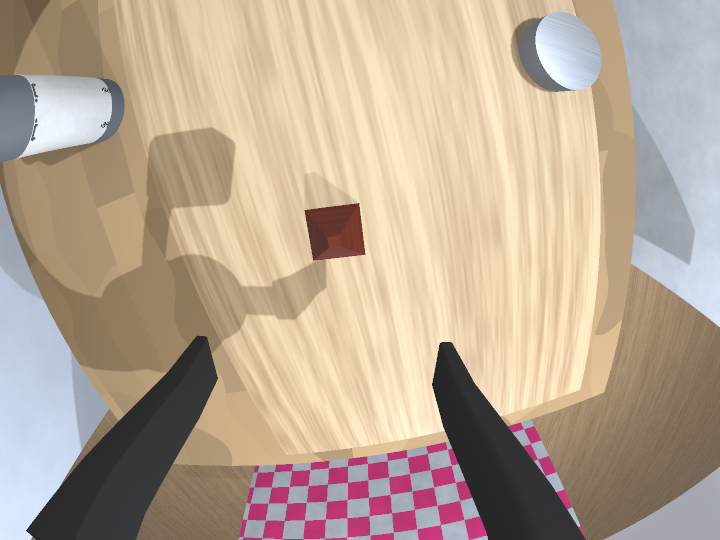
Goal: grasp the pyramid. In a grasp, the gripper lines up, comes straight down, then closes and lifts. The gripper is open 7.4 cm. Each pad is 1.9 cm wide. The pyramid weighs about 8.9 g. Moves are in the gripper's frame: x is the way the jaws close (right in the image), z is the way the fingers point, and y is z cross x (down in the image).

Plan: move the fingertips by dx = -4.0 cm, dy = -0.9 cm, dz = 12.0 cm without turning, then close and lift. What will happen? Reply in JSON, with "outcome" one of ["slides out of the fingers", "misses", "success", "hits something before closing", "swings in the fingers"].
{"outcome": "hits something before closing"}

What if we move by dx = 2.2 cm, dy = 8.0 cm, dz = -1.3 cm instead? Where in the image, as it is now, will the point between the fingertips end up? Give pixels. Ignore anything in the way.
[378, 514]

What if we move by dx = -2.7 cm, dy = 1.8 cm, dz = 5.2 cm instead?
[277, 323]
